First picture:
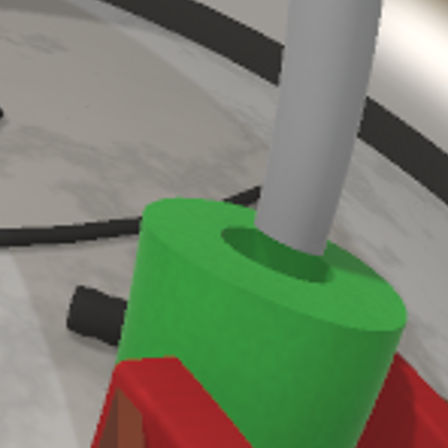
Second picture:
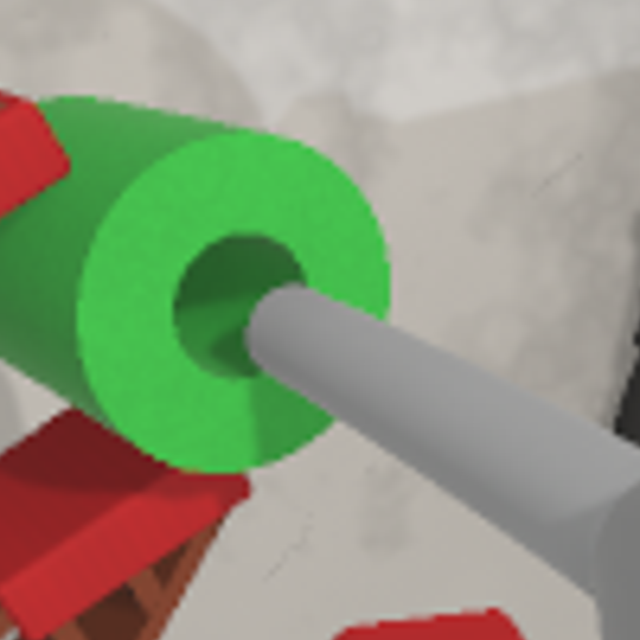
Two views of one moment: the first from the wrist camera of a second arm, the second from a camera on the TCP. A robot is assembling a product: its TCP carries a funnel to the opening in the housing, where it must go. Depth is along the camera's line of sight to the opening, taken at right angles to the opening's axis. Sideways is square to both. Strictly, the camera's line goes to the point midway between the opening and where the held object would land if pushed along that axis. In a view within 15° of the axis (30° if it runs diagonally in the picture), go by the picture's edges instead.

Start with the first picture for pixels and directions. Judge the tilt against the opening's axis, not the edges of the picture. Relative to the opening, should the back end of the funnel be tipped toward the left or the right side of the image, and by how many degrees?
Toward the left side, 2 degrees
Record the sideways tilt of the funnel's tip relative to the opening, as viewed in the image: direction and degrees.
Left, 2°
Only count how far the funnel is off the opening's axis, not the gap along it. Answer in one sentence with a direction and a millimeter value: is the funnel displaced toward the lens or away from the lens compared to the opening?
It is displaced 3.6 mm away from the lens.
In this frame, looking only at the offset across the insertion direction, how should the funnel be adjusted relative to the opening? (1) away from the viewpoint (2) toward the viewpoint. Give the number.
2
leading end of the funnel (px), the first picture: [289, 236]
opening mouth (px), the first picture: [278, 253]
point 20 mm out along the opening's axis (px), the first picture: [316, 6]
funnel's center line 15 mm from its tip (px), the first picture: [326, 66]
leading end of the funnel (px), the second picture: [289, 331]
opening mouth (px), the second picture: [242, 306]
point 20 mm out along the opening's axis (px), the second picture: [425, 390]
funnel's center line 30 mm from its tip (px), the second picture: [592, 506]
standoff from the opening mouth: 0.7 mm
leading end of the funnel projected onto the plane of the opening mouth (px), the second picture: [283, 328]
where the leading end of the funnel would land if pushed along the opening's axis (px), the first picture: [287, 244]
